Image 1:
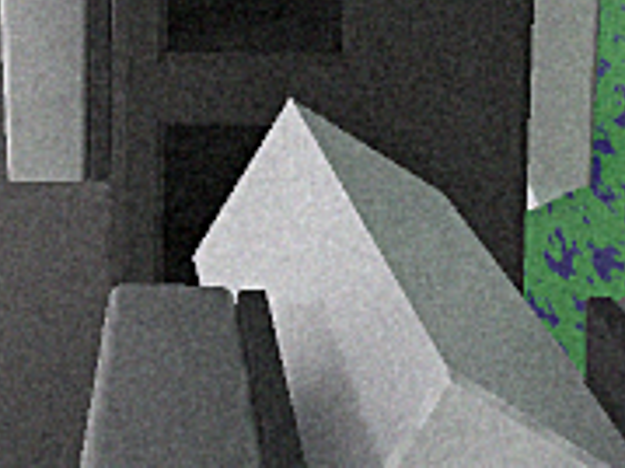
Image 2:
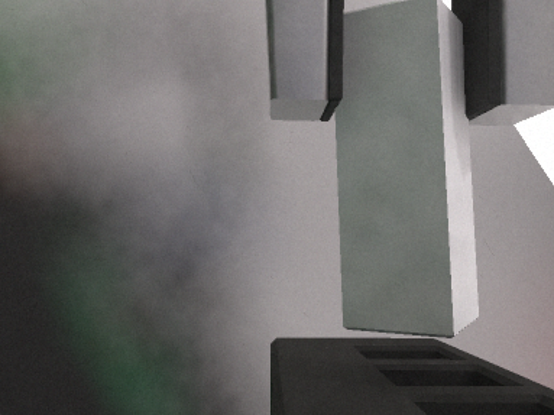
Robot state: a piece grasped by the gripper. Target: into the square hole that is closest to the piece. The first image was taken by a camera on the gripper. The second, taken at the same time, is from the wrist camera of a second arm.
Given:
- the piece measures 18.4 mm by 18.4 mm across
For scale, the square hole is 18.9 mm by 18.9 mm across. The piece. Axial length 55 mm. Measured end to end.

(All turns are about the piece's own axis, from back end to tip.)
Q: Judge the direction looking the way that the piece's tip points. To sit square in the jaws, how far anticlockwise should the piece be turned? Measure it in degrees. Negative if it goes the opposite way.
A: 31

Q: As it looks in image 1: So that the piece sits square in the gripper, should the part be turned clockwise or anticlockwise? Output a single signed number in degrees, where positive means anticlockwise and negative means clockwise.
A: 31

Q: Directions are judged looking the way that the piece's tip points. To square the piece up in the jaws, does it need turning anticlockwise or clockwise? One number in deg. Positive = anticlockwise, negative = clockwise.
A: 31
